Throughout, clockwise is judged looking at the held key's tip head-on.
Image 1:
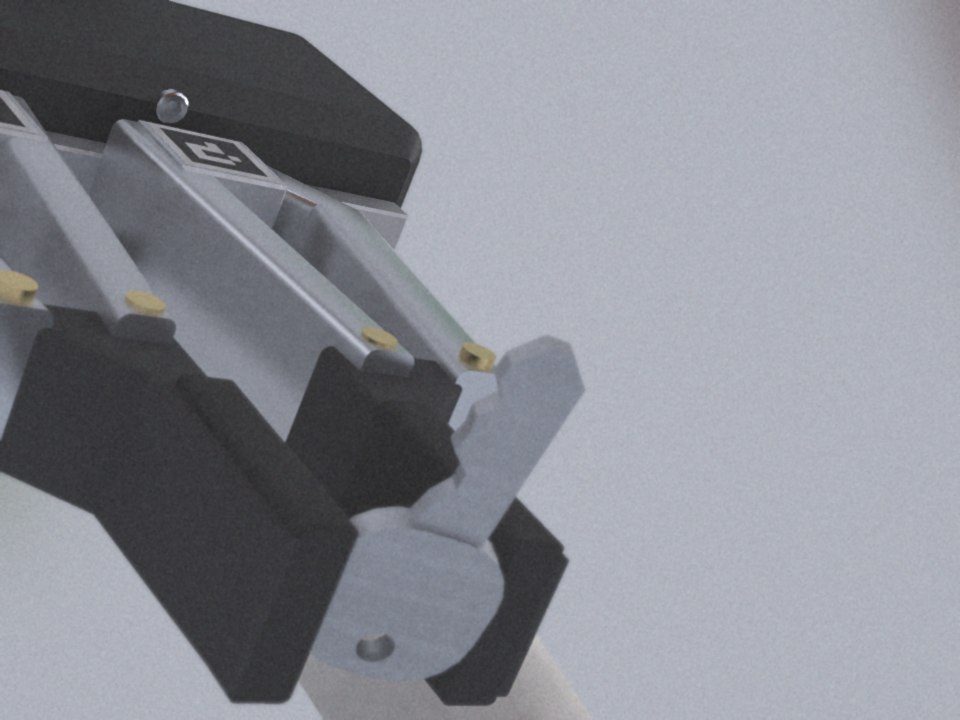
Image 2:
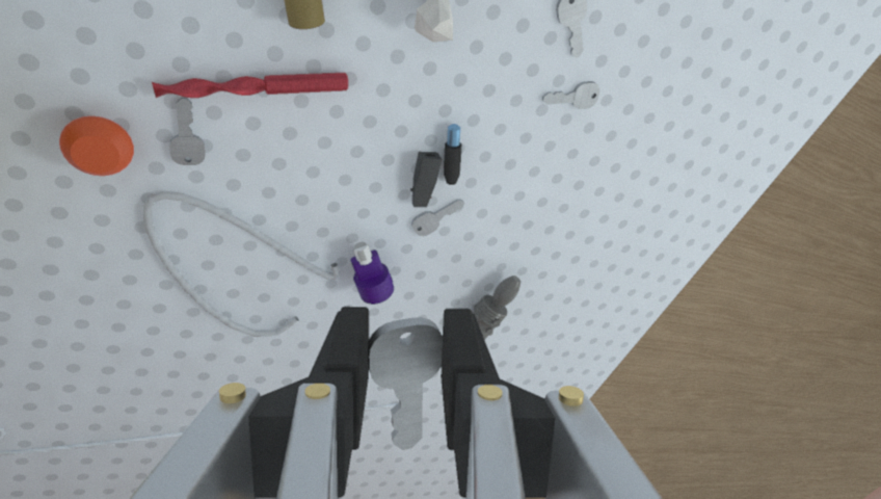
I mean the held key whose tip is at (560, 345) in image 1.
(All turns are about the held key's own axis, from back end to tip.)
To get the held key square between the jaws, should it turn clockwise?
No
